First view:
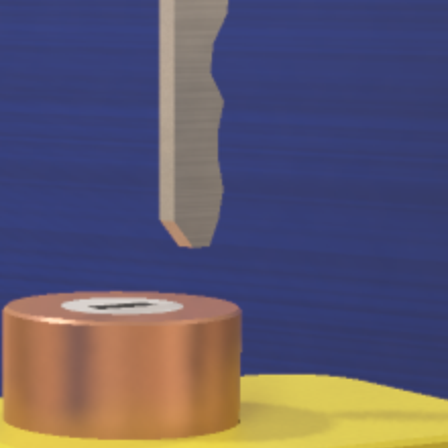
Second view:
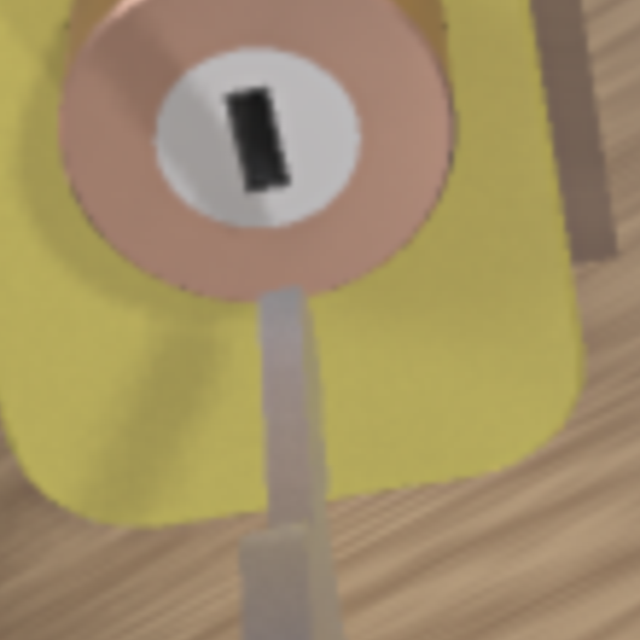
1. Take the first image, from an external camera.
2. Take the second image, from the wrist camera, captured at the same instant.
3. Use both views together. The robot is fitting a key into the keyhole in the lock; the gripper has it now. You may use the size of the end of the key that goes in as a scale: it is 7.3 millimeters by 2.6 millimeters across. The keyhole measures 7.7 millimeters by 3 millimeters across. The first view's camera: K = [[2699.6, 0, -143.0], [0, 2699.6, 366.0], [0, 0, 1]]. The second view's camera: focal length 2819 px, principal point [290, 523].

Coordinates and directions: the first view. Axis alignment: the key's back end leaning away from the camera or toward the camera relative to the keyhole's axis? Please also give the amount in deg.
Away, 1°

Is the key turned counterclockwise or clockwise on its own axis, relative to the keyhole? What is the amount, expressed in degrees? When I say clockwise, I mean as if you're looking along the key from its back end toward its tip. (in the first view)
Counterclockwise, 2°

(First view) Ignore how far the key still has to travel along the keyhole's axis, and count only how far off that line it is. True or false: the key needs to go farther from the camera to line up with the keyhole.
False

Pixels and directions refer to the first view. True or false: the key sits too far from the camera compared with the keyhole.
True
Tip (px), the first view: [194, 246]
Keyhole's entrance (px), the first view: [122, 306]
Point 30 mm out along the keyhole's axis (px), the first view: [125, 30]
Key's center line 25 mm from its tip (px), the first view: [194, 18]
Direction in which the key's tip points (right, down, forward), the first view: [0.01, 0.99, 0.13]
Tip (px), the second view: [289, 310]
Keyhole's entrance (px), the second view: [257, 140]
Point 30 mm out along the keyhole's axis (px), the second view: [256, 408]
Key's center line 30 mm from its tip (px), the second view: [306, 600]
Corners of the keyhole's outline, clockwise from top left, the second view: [222, 92], [268, 84], [291, 186], [246, 193]
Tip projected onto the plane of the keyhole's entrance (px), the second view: [289, 260]
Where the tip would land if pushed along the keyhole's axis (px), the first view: [193, 300]

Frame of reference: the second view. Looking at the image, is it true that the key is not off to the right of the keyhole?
No

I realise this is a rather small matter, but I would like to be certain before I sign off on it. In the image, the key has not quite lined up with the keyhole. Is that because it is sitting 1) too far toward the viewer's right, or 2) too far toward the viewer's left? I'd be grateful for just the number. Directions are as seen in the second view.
1

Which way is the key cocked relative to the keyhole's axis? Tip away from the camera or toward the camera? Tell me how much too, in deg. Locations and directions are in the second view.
0°

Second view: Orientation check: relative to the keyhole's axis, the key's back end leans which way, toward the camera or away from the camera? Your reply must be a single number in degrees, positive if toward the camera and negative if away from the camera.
0

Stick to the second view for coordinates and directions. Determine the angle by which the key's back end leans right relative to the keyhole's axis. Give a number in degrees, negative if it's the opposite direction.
1

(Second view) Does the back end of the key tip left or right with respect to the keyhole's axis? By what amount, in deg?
Right, 1°
